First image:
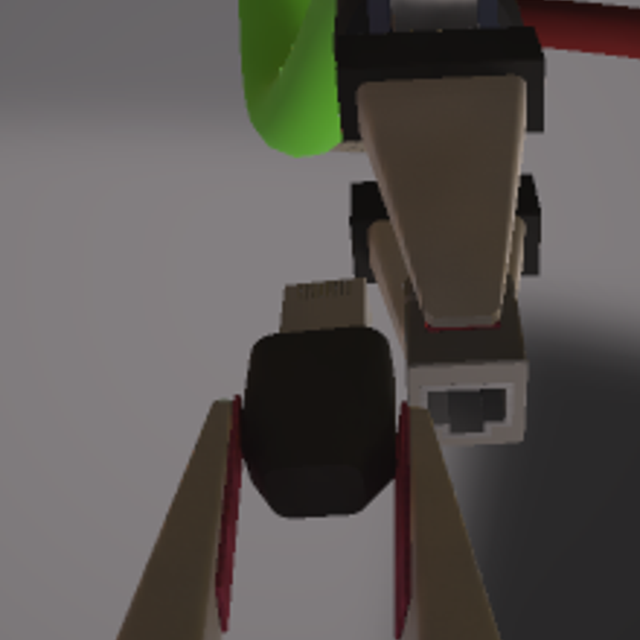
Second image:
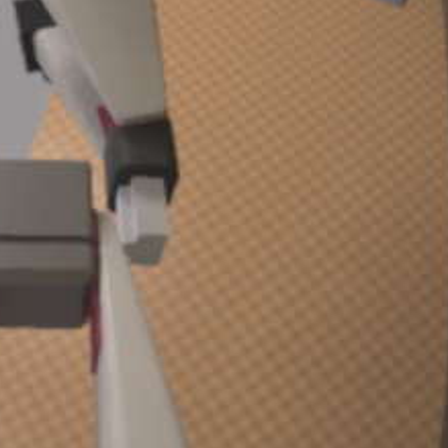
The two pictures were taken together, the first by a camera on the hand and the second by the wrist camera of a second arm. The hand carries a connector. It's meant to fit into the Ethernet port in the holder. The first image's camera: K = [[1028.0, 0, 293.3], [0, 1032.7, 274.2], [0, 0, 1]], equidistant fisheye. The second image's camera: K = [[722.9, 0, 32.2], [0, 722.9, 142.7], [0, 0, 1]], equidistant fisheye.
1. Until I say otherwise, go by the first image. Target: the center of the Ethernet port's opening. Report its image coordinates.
(467, 406)
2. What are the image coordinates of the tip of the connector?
(328, 298)
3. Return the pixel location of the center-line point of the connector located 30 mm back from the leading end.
(318, 450)
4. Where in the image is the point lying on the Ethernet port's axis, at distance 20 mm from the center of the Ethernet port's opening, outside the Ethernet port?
(474, 503)
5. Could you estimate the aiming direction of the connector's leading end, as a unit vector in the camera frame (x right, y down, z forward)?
[0.07, -0.60, 0.80]
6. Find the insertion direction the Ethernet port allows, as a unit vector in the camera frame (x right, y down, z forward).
[0.07, -0.60, 0.80]
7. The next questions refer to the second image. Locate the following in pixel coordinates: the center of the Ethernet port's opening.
(38, 191)
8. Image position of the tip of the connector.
(148, 251)
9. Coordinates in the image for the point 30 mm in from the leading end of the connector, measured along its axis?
(137, 141)
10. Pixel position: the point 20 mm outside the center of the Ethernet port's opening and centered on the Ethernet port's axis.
(39, 112)
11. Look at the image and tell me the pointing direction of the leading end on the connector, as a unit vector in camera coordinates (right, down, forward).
[-0.02, 0.75, -0.66]
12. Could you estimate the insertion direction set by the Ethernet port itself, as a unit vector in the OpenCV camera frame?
[-0.02, 0.75, -0.66]
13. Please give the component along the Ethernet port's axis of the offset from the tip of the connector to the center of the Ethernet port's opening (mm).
0.1 mm
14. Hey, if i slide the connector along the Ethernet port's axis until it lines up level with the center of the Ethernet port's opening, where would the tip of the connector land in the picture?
(148, 251)
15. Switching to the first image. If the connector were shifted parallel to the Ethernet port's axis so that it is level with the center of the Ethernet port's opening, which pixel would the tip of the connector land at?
(328, 297)
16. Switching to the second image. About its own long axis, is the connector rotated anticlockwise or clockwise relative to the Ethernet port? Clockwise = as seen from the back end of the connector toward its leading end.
Anticlockwise
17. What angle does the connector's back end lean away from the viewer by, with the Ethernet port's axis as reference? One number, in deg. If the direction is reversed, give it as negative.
0
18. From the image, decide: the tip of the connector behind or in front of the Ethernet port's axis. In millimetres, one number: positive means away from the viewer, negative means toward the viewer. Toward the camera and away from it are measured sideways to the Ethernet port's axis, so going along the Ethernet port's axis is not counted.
22.0
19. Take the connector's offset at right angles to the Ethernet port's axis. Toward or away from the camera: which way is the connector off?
Away from the camera
